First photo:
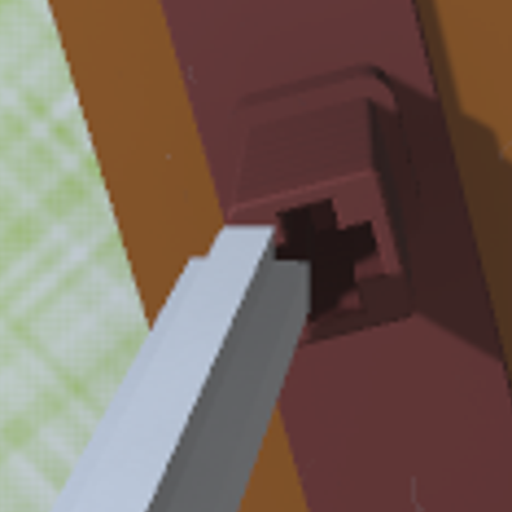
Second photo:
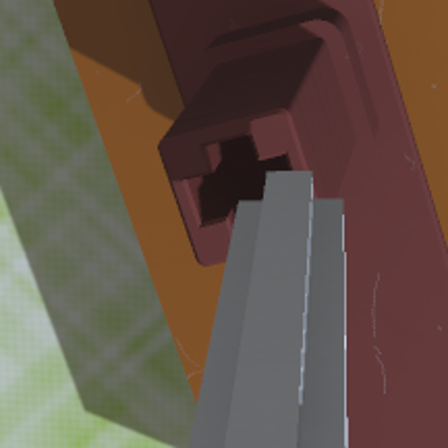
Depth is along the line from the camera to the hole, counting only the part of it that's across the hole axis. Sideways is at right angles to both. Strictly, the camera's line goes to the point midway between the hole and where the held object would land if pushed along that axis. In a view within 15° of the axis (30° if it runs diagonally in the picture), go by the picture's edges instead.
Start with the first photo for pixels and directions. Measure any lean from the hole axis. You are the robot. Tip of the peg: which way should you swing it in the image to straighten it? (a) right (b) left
b
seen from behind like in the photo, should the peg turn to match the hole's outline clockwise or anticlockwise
anticlockwise
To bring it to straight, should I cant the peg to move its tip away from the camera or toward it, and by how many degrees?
Tip away from the camera, 3°
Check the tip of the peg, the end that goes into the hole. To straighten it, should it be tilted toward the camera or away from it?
Away from it
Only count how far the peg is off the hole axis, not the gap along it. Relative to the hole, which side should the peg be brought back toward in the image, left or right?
Right
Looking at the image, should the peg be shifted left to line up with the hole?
No
